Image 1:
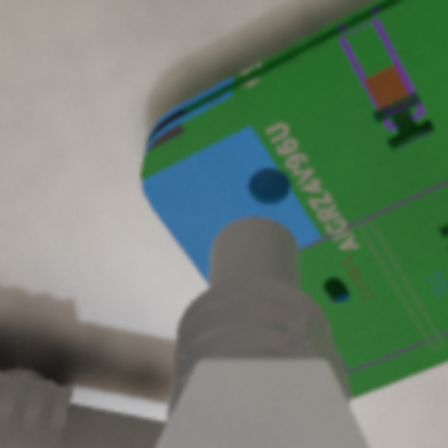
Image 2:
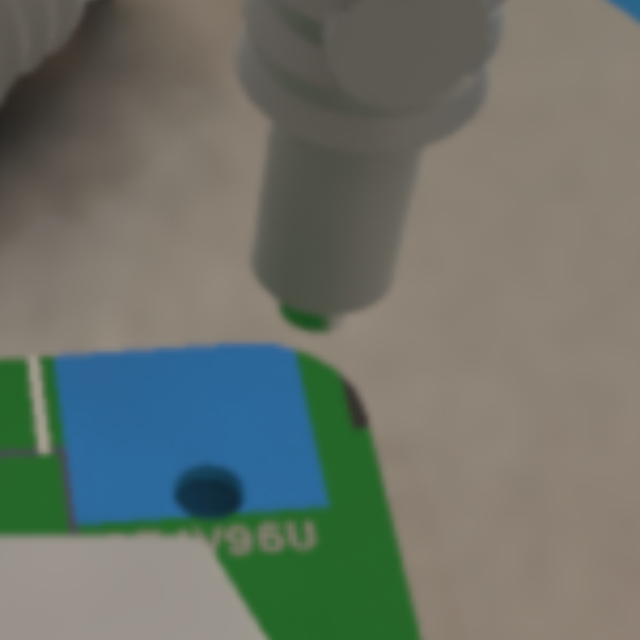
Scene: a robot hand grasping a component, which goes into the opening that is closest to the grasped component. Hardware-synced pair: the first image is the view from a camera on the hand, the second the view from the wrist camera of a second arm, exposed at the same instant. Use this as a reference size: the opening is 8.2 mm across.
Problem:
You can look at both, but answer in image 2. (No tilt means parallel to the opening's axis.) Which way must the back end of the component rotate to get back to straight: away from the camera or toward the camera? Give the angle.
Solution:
Away from the camera, 2°

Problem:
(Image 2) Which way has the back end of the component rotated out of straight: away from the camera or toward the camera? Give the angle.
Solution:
Toward the camera, 2°

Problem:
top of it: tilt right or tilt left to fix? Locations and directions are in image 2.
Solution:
left

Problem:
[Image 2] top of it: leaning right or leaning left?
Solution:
right

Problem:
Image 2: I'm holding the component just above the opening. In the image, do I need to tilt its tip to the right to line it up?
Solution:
Yes

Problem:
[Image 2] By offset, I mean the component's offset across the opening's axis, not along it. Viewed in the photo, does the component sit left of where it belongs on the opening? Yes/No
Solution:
No
